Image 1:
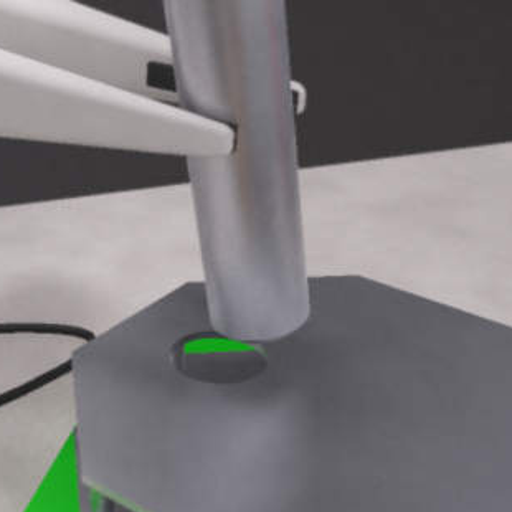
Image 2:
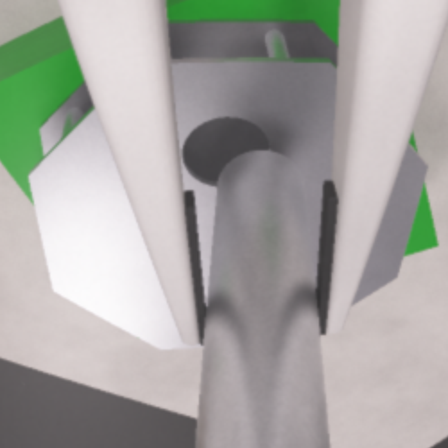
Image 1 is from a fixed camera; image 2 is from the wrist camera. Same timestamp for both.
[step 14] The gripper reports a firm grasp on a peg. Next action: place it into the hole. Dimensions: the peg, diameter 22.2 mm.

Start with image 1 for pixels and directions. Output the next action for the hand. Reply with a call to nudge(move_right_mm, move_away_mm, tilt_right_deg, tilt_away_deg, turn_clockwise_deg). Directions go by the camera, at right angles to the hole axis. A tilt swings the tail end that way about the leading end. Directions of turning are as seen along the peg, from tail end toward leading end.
nudge(-8.8, -4.6, 10, 1, 0)
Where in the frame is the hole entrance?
(218, 356)
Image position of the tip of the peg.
(260, 321)
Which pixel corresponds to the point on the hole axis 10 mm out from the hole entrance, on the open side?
(221, 318)
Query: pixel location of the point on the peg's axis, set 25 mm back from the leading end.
(249, 222)
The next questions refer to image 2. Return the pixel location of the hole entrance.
(226, 153)
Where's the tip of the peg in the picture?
(261, 185)
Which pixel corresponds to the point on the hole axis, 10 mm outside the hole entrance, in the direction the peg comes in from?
(228, 177)
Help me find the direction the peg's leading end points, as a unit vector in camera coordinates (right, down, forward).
[0.00, -0.67, 0.75]
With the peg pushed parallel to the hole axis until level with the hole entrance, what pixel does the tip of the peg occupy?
(258, 168)
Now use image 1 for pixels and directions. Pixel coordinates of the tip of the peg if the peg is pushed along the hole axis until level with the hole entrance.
(257, 348)
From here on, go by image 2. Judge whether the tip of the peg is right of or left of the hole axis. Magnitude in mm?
7.8 mm right
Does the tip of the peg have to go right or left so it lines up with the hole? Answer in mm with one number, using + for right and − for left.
-7.8
